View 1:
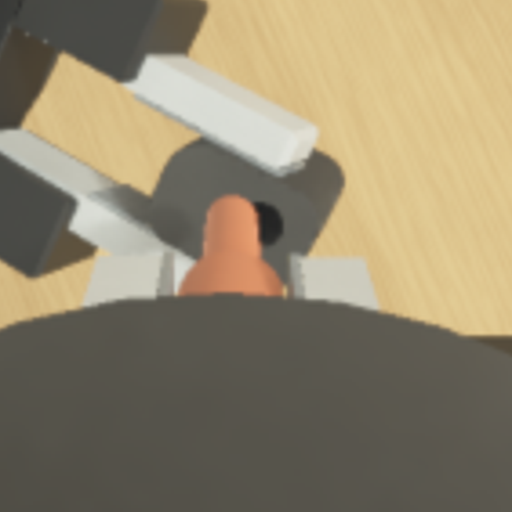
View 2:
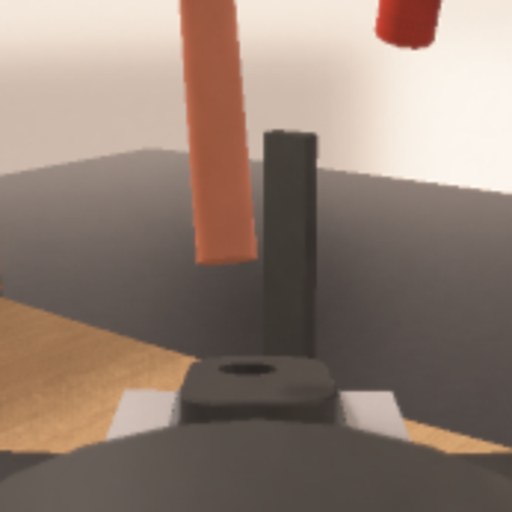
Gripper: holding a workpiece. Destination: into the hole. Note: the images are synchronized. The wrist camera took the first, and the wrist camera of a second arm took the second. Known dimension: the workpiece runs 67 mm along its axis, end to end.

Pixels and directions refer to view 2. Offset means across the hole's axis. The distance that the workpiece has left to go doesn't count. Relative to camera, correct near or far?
Far

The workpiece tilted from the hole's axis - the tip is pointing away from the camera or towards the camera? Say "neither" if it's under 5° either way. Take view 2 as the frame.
Towards

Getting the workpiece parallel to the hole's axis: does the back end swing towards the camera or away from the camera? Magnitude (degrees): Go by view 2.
10° towards

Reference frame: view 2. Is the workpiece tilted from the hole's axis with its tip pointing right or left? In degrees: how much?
5° right

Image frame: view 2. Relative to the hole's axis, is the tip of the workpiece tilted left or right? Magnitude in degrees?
5° right

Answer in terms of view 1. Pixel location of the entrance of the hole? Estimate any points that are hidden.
(260, 225)

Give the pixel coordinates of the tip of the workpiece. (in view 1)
(231, 220)

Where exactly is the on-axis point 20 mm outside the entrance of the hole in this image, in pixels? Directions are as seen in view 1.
(237, 251)

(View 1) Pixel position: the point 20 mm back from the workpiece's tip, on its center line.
(231, 249)

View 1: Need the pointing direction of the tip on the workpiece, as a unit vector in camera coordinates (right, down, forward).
[0.00, -0.09, 1.00]

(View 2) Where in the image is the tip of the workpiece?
(227, 260)

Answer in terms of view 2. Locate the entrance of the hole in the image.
(247, 368)

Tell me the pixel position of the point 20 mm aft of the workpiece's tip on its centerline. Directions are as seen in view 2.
(215, 112)

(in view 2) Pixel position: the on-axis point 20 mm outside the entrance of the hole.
(247, 221)

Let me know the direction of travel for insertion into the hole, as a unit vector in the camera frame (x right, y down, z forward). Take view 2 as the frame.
[0.00, 1.00, 0.08]

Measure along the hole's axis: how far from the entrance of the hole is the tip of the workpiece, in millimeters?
15.0 mm

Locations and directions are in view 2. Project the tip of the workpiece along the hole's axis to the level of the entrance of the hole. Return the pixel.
(227, 374)

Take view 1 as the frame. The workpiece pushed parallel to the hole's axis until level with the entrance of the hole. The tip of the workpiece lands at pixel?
(249, 202)
